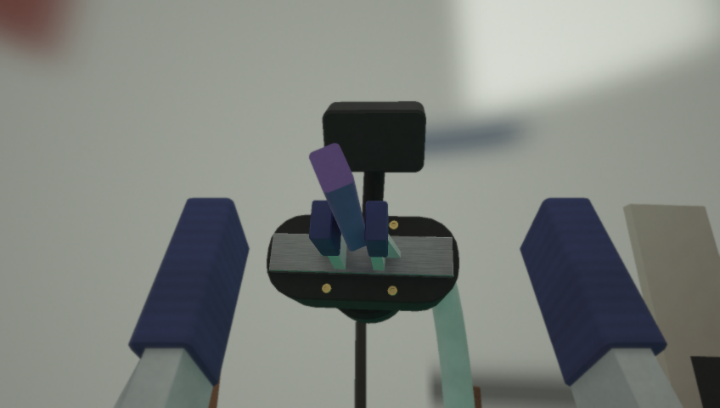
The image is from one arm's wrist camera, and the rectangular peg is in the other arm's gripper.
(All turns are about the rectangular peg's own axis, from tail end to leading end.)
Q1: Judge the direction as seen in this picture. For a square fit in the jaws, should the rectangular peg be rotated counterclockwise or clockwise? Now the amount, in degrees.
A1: Clockwise, 25°

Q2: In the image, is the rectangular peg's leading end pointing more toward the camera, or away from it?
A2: Toward

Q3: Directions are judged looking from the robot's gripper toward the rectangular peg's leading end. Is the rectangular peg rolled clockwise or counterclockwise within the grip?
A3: Clockwise

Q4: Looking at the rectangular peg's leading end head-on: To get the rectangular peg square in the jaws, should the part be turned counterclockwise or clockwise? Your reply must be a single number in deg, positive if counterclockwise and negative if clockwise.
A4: -25

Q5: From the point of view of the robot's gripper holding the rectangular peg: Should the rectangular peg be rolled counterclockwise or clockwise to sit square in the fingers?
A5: Counterclockwise
